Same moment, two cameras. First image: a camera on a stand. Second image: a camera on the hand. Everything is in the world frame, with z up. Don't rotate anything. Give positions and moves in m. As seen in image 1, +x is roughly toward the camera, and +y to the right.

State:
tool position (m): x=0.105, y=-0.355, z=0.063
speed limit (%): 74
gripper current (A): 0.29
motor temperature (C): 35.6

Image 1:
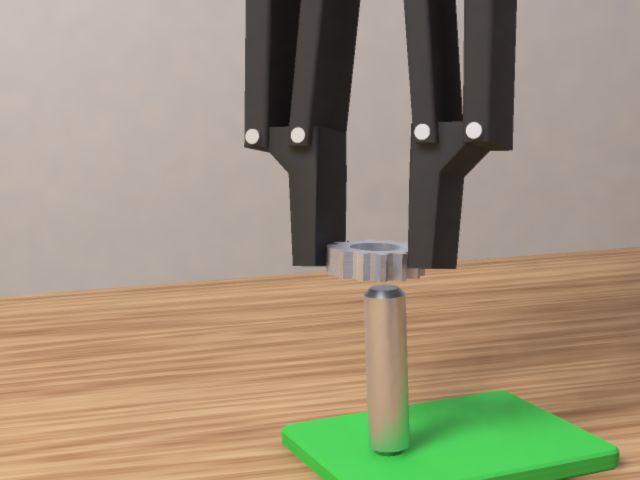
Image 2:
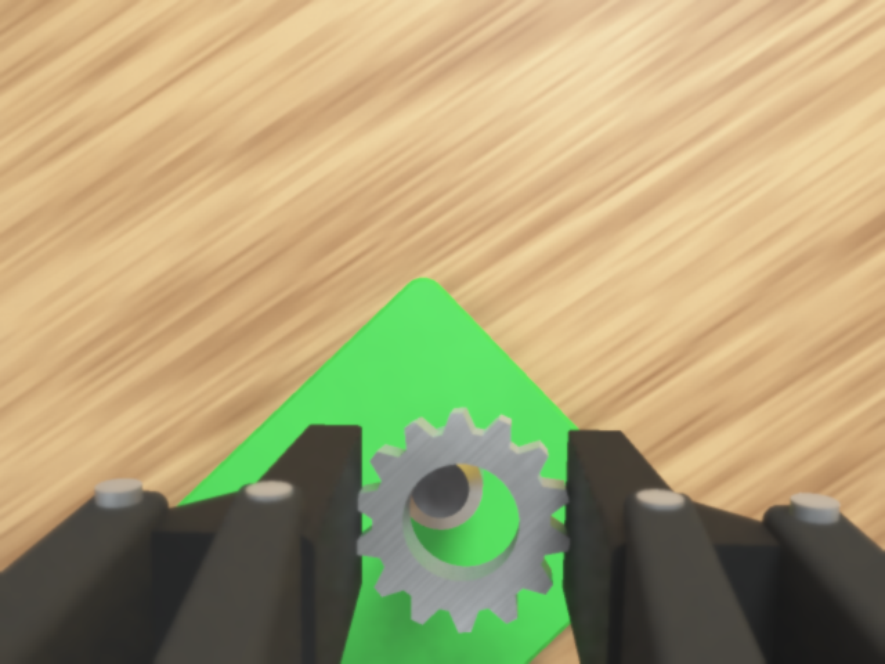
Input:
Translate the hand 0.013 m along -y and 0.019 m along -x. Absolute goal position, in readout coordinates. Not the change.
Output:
x=0.086, y=-0.368, z=0.063
